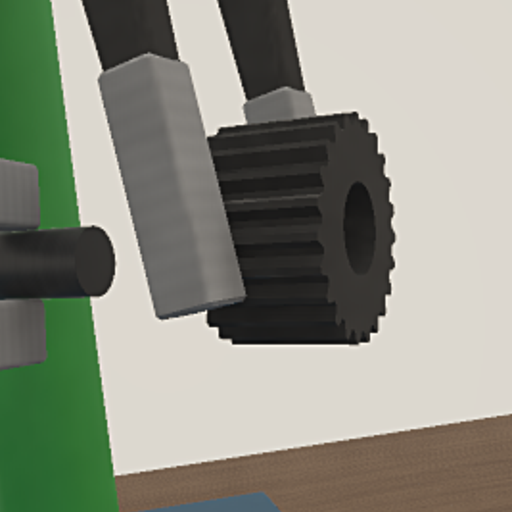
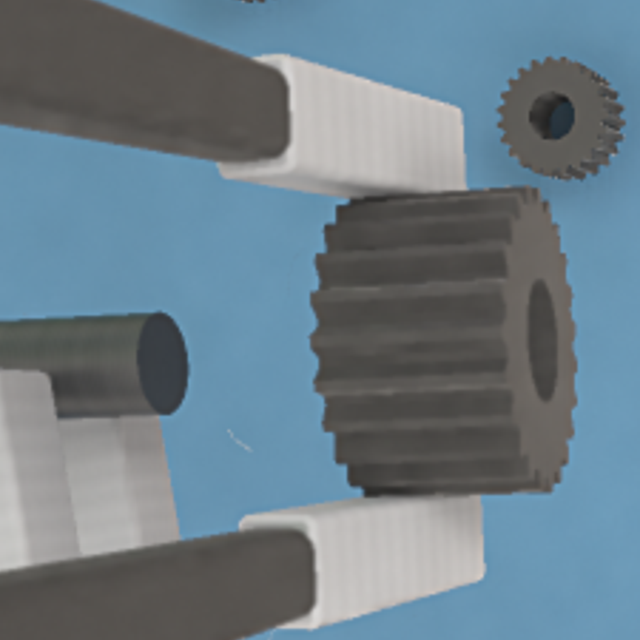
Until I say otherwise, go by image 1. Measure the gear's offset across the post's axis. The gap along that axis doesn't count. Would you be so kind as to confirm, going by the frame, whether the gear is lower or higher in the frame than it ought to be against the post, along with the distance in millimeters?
Higher, 2 mm

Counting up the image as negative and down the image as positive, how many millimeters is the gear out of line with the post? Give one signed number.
-2 mm

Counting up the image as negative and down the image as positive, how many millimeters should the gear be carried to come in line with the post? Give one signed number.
+2 mm
